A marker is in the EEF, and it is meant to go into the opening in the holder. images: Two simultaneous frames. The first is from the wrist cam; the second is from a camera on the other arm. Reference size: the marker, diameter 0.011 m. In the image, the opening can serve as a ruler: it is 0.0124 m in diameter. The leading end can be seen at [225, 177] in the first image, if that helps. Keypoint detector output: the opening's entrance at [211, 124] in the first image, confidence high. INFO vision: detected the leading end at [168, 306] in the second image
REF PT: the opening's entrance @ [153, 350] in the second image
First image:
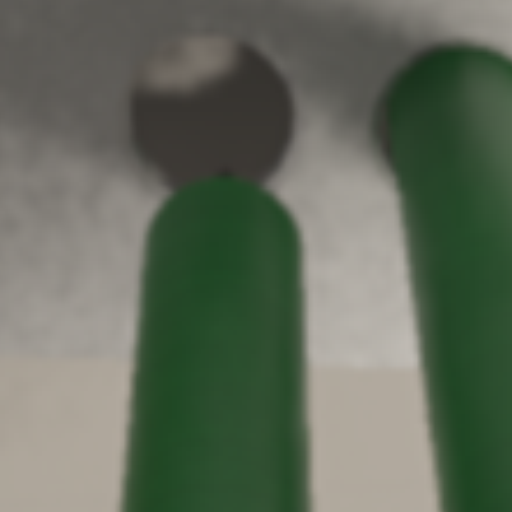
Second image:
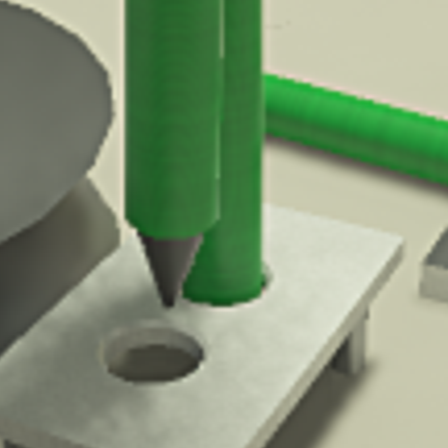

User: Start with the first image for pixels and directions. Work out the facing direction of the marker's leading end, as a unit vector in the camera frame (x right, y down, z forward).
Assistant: [-0.01, -0.61, 0.79]

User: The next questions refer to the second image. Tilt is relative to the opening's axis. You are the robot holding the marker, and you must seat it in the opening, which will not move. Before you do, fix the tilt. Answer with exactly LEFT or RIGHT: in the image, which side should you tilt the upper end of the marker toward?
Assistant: LEFT

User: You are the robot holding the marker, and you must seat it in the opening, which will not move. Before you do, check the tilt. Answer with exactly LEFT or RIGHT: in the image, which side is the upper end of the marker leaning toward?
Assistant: RIGHT

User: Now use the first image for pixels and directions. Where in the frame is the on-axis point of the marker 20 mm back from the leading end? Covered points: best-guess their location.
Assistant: [222, 296]

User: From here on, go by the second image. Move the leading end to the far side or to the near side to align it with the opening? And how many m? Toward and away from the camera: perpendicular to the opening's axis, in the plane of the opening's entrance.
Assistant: 0.0001 m to the near side

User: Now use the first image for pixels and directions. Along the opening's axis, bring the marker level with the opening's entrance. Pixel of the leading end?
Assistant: [226, 147]

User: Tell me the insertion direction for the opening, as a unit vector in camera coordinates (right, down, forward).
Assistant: [-0.01, -0.57, 0.82]

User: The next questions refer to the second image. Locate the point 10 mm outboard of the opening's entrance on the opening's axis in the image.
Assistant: [151, 283]

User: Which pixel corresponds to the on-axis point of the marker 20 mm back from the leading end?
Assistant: [171, 165]

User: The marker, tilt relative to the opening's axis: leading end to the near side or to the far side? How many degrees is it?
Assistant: 1° to the far side

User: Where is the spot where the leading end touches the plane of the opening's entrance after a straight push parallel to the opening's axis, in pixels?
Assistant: [169, 349]

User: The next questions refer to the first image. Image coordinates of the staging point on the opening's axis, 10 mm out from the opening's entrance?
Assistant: [209, 170]
